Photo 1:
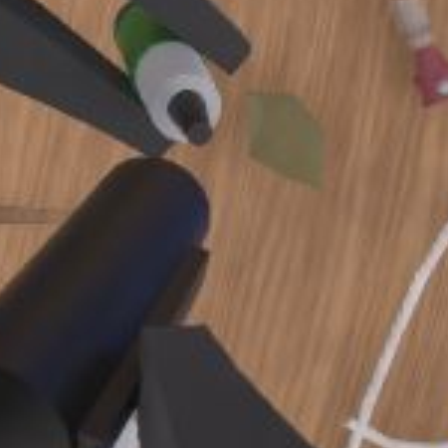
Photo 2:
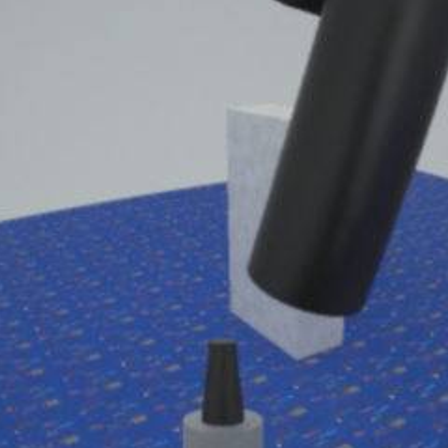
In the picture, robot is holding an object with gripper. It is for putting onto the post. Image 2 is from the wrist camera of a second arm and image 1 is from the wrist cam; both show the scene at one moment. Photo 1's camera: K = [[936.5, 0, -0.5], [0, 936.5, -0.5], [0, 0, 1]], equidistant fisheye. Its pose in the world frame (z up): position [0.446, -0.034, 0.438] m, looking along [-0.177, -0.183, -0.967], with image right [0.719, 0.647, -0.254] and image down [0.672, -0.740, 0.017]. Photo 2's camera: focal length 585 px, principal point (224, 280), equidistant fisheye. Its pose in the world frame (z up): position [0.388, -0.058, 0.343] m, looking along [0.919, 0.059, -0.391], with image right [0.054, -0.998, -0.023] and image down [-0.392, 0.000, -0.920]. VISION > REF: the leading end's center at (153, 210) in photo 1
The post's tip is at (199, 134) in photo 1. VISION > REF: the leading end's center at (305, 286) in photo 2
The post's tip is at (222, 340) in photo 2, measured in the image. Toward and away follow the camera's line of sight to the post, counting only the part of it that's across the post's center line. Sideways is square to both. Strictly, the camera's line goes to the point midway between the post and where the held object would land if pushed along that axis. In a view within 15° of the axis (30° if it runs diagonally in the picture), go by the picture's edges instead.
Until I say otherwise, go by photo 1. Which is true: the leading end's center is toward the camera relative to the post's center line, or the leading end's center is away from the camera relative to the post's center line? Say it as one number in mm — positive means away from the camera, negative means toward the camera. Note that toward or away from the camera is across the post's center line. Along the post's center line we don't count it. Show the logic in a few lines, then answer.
Photo 1: leading end at (153, 210), post at (199, 134)
Photo 2: leading end at (305, 286), post at (222, 340)
Let g be the gap along the axis, d the offset away from photo 1's camera, and s the offset to the right in photo 1
s ≈ -9.9 mm
In photo 1 it looks 6.6 mm out along the axis: 0.4 g + 0.91 d + 0.08 s = 6.6
In photo 2 it looks 7.1 mm out along the axis: 0.98 g + 0.17 d + 0.1 s = 7.1
Solving: g = 7.4 mm, d = 4.9 mm
Final answer: 4.9
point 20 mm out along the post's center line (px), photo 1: (228, 191)
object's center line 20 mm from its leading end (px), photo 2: (353, 142)
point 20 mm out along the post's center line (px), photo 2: (221, 190)
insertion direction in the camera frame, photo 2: [0.01, 1.00, 0.09]
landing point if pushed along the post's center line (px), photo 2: (304, 341)
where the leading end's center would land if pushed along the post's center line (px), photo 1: (147, 188)
